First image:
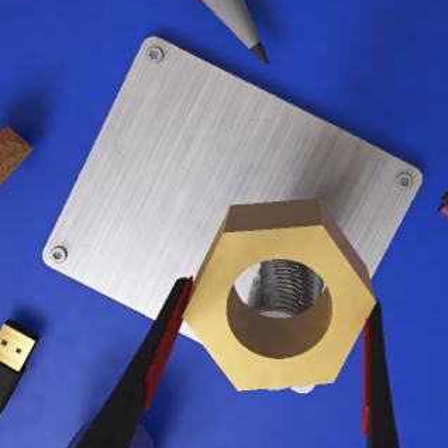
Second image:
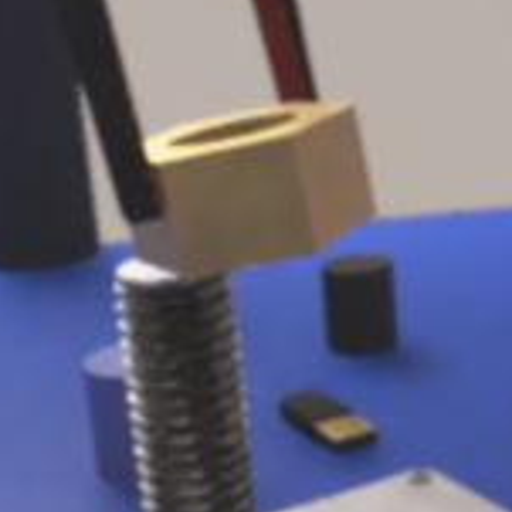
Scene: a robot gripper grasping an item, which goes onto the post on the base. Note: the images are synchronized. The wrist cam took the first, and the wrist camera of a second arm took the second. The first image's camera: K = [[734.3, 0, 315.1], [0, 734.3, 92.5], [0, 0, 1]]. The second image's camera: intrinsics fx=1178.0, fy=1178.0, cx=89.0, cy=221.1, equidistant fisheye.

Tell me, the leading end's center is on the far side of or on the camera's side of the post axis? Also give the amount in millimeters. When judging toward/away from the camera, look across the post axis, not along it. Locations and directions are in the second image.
14.4 mm to the camera's side
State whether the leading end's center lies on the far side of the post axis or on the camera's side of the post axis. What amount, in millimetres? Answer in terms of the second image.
14.4 mm to the camera's side
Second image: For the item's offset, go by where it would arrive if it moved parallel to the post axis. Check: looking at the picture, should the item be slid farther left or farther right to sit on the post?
Farther left
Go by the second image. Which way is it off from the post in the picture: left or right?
Right
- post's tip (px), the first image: (273, 350)
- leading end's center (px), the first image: (280, 273)
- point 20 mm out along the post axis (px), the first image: (262, 394)
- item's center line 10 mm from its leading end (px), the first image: (279, 293)
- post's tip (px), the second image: (172, 264)
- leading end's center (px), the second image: (256, 239)
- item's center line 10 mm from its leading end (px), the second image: (242, 175)
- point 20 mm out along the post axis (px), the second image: (157, 143)
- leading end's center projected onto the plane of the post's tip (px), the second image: (260, 276)
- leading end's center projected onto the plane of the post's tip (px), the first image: (282, 264)
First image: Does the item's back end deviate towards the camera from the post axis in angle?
no
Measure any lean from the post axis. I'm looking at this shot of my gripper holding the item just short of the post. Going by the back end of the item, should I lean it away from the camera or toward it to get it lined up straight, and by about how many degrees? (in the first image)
Toward the camera, 3°
